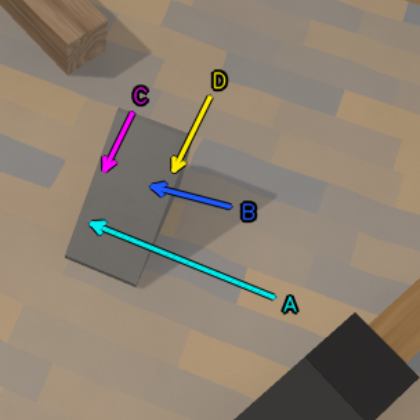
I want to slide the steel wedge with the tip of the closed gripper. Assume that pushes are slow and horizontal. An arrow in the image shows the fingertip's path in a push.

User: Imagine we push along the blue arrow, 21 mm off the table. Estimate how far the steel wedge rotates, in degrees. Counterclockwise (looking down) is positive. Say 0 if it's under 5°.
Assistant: 0
